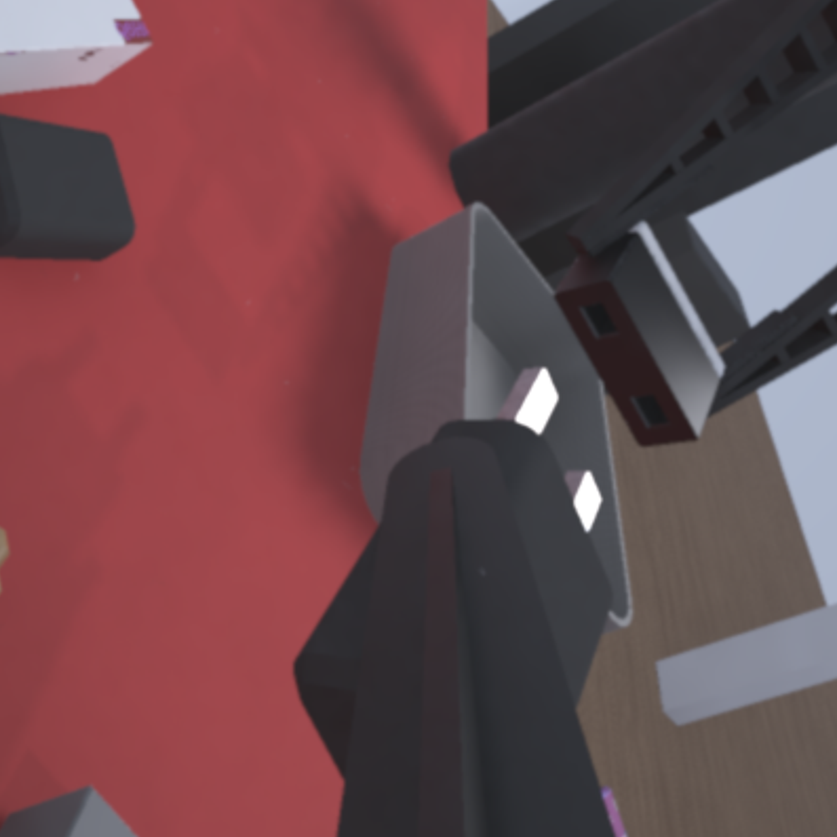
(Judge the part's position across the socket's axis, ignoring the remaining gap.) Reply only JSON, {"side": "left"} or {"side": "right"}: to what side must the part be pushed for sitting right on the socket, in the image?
{"side": "right"}
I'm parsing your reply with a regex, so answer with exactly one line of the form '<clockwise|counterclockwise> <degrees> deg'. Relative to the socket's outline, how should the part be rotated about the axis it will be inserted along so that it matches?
counterclockwise 9 deg
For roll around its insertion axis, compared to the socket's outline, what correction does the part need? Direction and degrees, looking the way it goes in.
Counterclockwise 9°
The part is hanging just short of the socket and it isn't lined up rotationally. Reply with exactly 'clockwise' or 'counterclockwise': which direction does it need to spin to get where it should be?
counterclockwise
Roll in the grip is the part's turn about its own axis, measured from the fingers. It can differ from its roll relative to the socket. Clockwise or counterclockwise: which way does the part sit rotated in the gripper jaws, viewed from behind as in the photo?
Counterclockwise
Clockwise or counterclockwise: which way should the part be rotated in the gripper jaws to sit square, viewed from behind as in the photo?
Clockwise
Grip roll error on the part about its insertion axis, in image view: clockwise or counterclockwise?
counterclockwise
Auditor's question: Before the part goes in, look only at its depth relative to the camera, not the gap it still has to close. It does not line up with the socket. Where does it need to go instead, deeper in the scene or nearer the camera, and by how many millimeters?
Deeper in the scene, 3.7 mm
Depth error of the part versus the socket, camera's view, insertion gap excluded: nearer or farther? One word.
nearer
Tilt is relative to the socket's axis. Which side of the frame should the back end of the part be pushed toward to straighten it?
Left
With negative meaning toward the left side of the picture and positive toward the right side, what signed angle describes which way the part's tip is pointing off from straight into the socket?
-2°
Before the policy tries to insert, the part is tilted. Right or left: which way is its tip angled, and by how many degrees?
Left, 2 degrees
